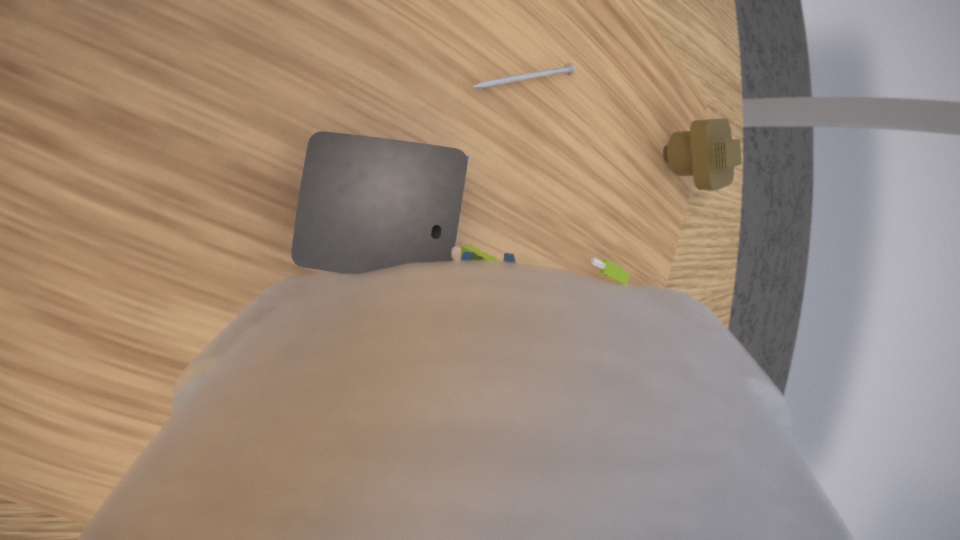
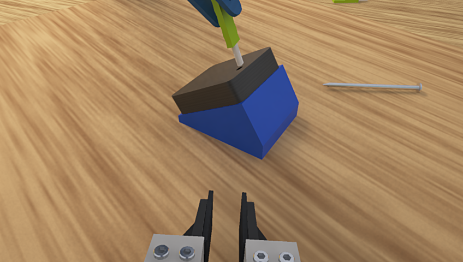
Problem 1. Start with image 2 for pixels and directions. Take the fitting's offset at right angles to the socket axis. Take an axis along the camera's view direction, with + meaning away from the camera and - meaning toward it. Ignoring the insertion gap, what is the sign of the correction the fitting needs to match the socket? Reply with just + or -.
+
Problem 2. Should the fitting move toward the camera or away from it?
away
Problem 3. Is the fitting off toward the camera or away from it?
toward
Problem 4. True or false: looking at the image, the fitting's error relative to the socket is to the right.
True
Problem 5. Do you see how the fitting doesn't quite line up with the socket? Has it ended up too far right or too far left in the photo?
It's ended up too far right.
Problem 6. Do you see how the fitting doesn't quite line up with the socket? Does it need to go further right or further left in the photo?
It needs to go further left.
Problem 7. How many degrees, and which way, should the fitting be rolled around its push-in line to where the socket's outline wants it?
8° clockwise.
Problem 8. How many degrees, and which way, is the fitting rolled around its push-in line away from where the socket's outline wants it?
8° counterclockwise.
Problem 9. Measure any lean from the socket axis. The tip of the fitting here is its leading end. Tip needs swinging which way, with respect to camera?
Toward the camera.
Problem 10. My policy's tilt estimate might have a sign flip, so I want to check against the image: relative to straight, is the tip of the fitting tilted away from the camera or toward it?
The tip is tilted away from the camera.
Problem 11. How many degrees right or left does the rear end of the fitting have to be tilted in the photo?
7° left.
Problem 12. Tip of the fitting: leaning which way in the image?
Left
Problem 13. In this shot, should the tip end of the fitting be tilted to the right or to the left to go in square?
It should be tilted to the right.
